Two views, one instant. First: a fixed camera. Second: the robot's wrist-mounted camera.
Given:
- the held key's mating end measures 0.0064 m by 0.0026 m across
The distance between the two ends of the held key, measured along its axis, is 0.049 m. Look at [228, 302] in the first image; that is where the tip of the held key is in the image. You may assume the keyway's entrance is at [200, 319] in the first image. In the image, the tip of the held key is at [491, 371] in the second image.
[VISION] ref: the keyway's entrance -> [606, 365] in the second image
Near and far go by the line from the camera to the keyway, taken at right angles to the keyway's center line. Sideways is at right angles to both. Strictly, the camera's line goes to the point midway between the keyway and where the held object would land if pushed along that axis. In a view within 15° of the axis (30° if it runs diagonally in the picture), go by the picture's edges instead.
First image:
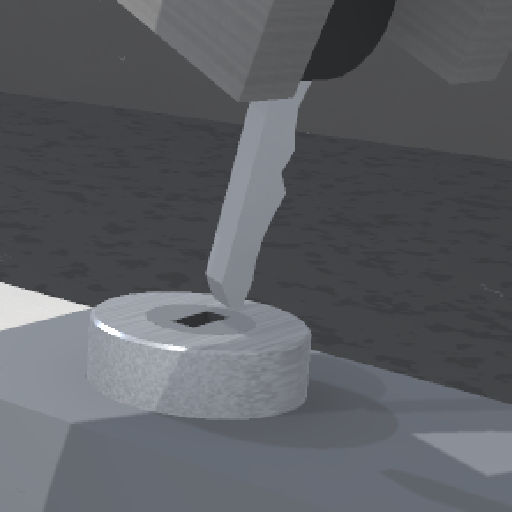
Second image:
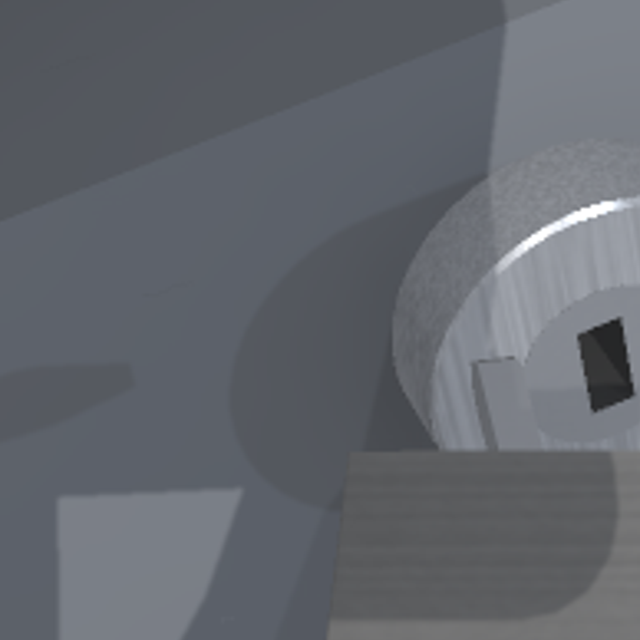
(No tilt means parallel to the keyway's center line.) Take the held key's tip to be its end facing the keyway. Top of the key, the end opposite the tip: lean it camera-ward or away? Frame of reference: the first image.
Away

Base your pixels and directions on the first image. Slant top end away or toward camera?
away

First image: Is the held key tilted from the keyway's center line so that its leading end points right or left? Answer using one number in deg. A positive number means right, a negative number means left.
-10

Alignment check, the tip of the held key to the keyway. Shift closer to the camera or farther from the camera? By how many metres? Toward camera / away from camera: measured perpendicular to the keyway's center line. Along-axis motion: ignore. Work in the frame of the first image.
0.0116 m farther

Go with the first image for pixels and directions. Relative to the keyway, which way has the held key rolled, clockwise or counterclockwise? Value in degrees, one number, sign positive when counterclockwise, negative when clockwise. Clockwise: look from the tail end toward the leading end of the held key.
-9
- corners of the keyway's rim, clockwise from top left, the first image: [170, 321], [207, 311], [230, 317], [193, 327]
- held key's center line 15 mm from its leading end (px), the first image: [262, 171]
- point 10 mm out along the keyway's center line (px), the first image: [206, 232]
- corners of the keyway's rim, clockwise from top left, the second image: [576, 334], [620, 315], [634, 396], [591, 414]
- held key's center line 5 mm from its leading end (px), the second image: [504, 423]
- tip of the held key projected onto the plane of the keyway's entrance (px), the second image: [460, 323]
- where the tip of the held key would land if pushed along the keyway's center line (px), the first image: [224, 350]

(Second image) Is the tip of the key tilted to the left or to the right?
The tip is tilted to the right.

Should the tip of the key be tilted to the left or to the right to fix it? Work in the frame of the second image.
The tip should be tilted to the left.
